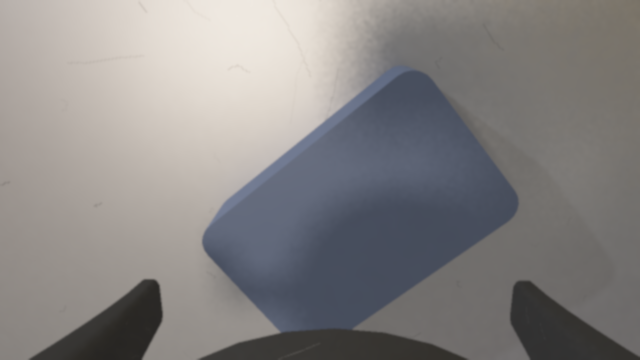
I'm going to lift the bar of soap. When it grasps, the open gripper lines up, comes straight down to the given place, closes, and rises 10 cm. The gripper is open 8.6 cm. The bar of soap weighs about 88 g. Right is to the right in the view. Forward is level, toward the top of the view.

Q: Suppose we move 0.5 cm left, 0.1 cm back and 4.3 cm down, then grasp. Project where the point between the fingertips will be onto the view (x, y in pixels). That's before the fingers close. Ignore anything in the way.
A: (320, 236)

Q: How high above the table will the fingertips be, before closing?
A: 1.0 cm

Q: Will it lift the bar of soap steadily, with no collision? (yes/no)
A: no
